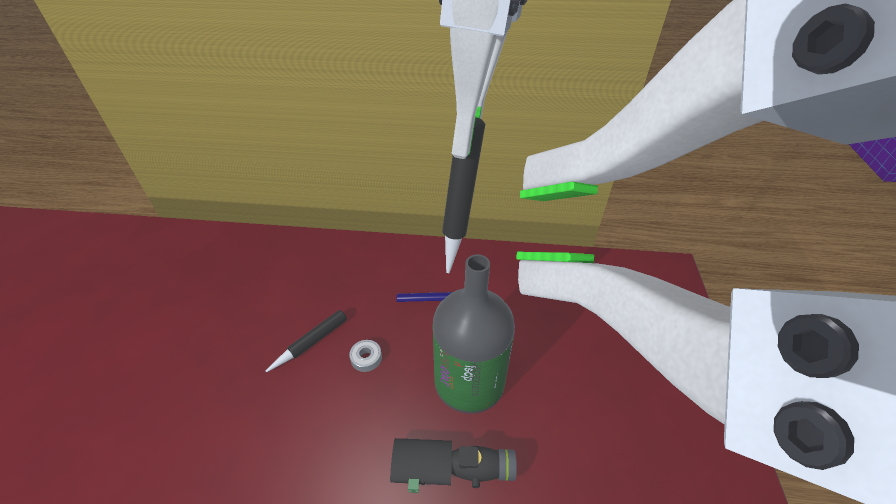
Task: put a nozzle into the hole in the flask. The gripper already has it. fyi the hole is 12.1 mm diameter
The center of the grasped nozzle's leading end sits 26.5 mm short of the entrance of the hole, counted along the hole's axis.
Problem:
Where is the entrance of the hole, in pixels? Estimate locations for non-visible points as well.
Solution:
[477, 263]
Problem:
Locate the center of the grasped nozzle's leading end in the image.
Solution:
[448, 272]
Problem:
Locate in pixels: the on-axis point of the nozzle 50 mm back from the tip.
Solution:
[461, 184]
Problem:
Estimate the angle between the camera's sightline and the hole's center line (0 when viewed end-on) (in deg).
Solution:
44°
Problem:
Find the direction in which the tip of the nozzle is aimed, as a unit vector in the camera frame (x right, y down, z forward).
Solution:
[-0.11, 0.81, 0.57]
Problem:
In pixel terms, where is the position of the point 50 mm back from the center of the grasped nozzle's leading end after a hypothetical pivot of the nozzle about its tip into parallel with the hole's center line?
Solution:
[448, 194]
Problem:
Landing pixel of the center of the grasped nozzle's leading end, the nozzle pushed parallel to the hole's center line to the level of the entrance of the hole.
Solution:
[447, 304]
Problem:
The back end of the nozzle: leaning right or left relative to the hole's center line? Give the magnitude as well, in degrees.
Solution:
Right, 6°
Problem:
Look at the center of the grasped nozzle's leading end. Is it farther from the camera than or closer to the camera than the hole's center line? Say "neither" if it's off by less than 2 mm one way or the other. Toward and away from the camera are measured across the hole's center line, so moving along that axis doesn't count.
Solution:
Closer
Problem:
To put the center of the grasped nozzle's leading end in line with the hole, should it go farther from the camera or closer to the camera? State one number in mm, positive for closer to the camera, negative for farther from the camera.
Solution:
-33
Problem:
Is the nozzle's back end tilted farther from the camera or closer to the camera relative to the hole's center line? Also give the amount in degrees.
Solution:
Farther, 11°
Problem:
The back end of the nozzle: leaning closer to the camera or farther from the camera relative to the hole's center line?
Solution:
Farther
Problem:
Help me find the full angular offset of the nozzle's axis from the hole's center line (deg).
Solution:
12°
